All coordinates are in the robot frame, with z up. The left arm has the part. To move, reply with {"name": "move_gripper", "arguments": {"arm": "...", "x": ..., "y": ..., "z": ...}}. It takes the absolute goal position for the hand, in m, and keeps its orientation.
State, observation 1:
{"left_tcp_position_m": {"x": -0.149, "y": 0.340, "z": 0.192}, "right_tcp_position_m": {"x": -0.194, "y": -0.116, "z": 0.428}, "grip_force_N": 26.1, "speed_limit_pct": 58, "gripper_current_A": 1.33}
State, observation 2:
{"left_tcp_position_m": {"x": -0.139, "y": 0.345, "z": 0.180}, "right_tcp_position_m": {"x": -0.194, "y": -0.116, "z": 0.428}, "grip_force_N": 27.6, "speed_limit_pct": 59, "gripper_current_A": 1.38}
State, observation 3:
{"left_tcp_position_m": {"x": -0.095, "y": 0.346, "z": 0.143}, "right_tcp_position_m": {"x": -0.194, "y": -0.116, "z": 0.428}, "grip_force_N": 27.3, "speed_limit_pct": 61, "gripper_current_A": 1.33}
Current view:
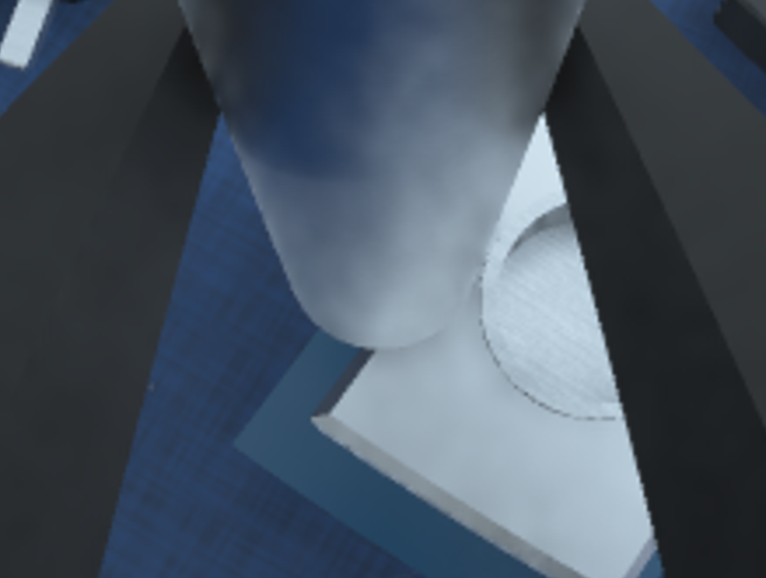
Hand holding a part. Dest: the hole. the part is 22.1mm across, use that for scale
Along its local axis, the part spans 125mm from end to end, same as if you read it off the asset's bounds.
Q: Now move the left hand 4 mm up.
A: {"name": "move_gripper", "arguments": {"arm": "left", "x": -0.095, "y": 0.346, "z": 0.147}}
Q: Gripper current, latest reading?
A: 1.33 A
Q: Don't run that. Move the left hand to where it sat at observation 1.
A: {"name": "move_gripper", "arguments": {"arm": "left", "x": -0.149, "y": 0.340, "z": 0.192}}
